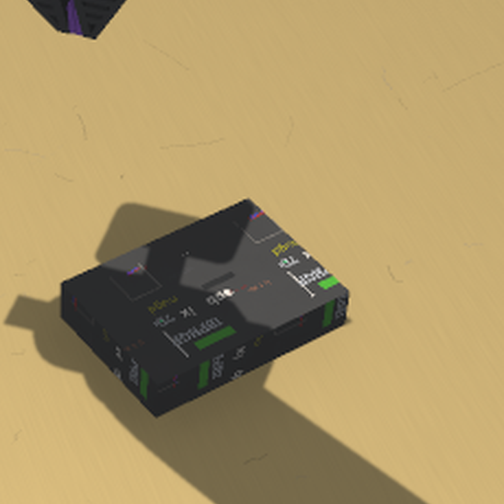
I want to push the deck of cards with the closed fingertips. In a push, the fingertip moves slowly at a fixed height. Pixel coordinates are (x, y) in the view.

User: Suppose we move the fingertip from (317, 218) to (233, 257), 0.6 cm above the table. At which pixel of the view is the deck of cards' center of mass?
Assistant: (203, 303)

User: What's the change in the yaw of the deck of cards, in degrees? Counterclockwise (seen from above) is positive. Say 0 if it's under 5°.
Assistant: 17
